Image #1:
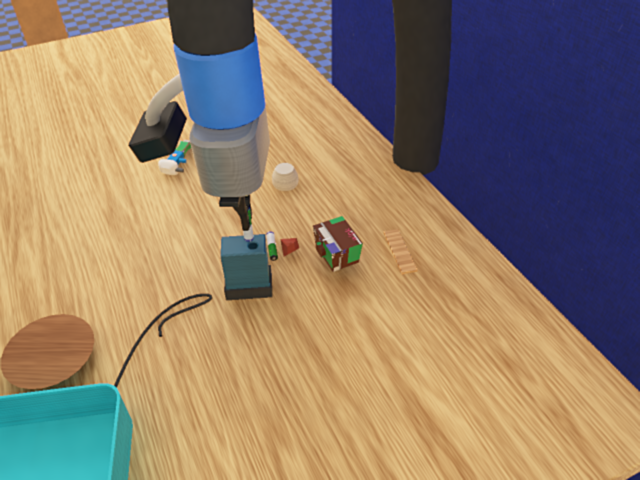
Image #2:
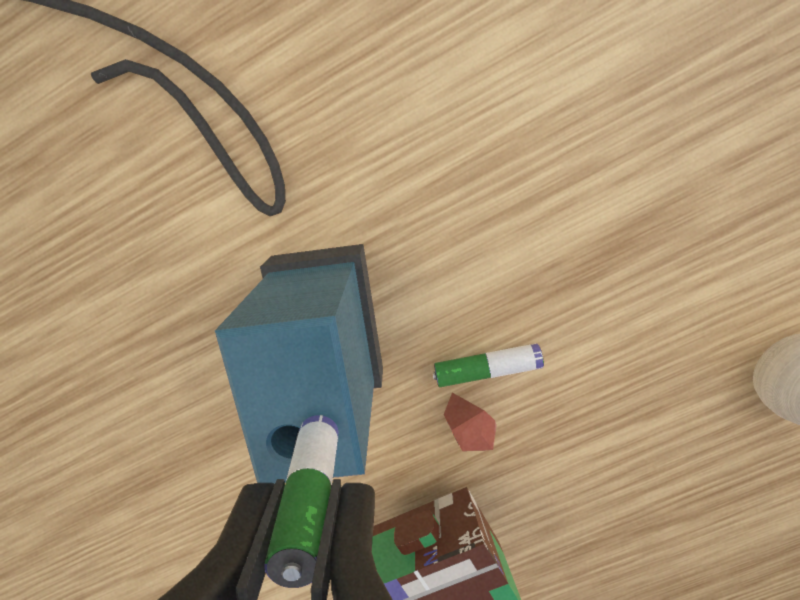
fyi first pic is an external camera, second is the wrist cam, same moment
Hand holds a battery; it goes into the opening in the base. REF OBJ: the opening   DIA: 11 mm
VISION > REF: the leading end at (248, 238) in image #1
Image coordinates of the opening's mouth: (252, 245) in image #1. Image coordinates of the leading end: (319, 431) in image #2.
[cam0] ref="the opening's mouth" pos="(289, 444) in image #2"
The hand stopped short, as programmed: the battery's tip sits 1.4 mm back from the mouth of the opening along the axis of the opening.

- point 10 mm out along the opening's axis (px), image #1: (252, 238)
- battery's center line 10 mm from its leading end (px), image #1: (248, 232)
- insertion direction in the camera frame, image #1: [0.02, 0.72, 0.70]
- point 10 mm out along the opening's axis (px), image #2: (281, 468)
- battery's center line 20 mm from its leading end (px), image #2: (309, 481)
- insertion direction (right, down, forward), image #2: [0.00, -0.33, 0.94]
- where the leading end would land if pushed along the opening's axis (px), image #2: (320, 428)
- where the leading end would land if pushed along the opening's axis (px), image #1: (249, 239)
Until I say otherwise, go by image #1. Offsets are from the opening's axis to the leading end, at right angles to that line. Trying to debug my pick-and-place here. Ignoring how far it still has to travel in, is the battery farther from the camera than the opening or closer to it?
Farther
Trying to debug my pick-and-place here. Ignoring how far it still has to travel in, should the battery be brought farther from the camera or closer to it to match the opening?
Closer
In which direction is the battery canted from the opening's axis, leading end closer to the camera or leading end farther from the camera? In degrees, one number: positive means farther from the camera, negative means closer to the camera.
-3
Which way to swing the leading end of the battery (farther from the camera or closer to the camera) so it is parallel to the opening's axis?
farther
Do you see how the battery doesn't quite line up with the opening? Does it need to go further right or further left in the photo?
It needs to go further right.
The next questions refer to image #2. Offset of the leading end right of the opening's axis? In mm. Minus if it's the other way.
7
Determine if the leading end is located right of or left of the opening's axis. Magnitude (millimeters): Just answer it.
7 mm right
